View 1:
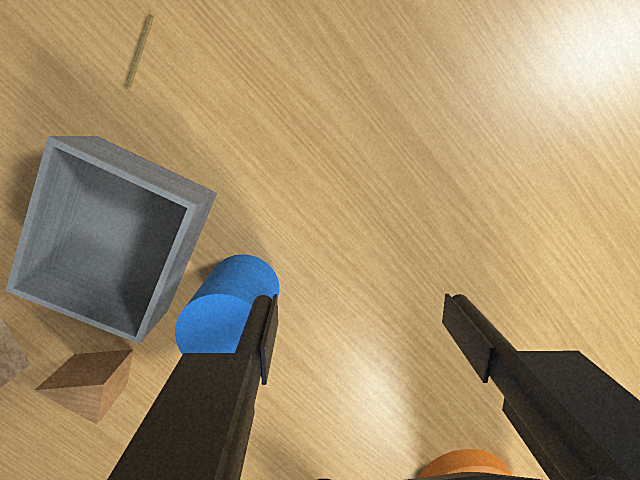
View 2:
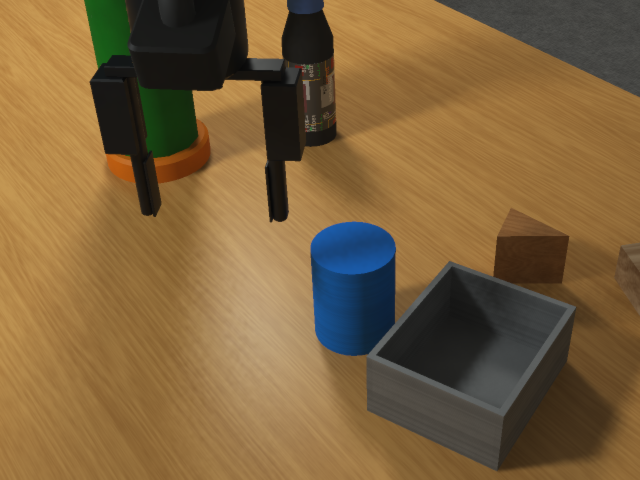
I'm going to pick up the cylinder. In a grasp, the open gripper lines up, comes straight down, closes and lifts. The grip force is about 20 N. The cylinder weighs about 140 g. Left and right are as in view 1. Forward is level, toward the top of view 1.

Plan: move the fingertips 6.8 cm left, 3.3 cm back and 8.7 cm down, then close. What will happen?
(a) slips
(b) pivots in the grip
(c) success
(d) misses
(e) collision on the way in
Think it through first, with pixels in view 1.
Open fingertips: (188, 293) and (288, 292)
Their height above the table: 3.8 cm
Way in: clear.
The fingers overlap it by 3.1 cm from their tips.
Width at the pads: 5.1 cm
Once gripped, the pads press on it about 15° from head-on.
Weight: about 140 g
Center of mass: (234, 308), 1.3 cm horizontally from the middle of where it's gripped
The pads can hold that.
Answer: c

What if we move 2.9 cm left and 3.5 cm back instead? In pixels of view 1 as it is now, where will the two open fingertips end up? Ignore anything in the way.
(211, 385) and (366, 383)

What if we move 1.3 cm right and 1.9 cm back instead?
(312, 349) and (470, 348)

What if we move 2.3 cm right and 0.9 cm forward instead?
(337, 288) and (504, 287)

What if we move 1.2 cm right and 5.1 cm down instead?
(310, 263) and (432, 263)
